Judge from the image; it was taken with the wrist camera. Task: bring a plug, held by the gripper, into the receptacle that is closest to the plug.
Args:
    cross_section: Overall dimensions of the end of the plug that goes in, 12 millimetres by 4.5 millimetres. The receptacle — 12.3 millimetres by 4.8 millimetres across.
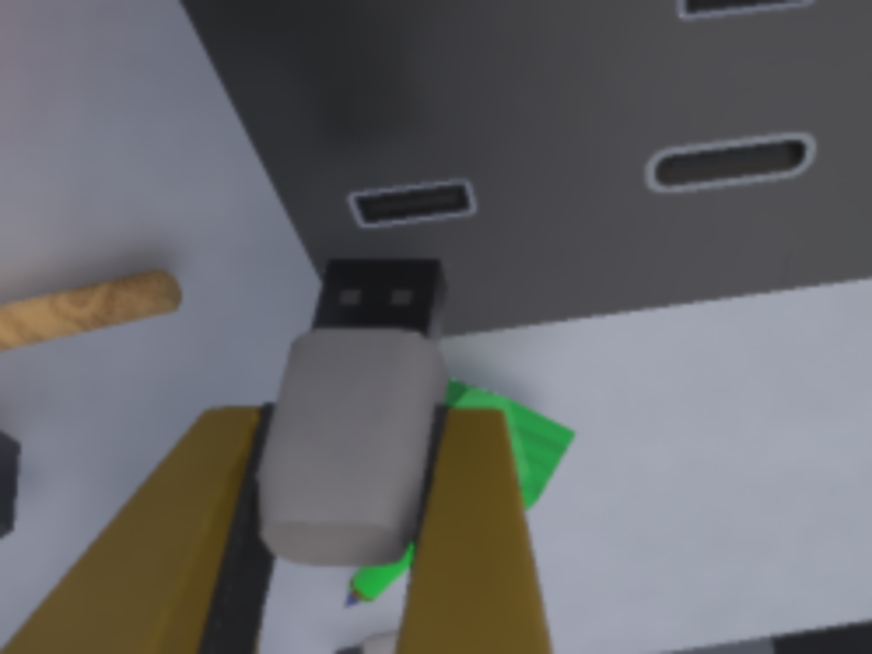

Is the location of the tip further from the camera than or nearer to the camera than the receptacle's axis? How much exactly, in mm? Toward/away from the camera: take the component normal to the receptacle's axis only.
1 mm nearer
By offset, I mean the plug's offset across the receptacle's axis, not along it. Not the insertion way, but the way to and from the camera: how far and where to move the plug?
1 mm farther from the camera
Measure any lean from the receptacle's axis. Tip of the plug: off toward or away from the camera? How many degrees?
Away, 7°
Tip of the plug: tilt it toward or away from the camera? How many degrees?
Toward, 7°
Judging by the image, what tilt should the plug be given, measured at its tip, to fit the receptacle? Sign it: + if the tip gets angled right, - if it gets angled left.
-11°
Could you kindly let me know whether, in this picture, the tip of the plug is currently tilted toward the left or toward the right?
The tip is tilted toward the right.
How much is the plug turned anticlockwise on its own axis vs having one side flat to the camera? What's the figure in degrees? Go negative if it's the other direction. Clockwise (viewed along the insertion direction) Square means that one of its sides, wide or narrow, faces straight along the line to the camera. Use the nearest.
20
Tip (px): (388, 272)
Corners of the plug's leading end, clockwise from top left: (326, 257), (440, 257), (448, 287), (338, 287)
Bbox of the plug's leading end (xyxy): [326, 257, 448, 287]
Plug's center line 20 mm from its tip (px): (358, 423)
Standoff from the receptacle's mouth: 10 mm
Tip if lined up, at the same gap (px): (420, 276)
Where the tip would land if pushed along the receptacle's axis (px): (382, 198)
